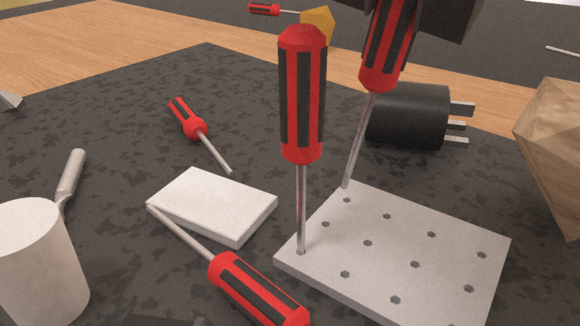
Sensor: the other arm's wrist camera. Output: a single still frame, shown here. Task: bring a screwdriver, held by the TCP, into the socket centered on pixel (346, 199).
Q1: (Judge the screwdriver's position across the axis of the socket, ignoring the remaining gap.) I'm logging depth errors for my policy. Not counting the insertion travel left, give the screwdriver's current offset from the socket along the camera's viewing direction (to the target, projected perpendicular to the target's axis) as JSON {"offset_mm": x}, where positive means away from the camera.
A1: {"offset_mm": -10}
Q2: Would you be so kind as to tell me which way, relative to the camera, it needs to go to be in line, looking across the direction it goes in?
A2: Away from the camera
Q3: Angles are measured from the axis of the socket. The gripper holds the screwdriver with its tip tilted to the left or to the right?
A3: The tip is tilted to the left.
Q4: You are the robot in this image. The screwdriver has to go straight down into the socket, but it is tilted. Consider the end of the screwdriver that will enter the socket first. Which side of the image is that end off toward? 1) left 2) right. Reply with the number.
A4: 1
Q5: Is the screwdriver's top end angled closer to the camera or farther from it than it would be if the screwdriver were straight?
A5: It's angled closer to the camera.
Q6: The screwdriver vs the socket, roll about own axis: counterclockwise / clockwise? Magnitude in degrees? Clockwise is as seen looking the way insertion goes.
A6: Unclear from this view: probably between 6.0 degrees clockwise and 46.0 degrees counterclockwise. I'd look again from closer, or from another side.
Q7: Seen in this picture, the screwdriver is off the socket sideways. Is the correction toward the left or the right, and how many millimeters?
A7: Toward the right, 2 mm
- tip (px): (343, 187)
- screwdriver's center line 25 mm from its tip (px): (356, 145)
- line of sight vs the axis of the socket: 50.4 degrees
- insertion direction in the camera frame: [0.01, 0.82, 0.57]
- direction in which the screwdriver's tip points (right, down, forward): [-0.14, 0.75, 0.64]
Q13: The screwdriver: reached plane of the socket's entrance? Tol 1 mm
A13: no
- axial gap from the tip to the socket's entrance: 16 mm
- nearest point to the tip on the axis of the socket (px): (349, 175)
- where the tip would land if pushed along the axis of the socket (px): (341, 212)
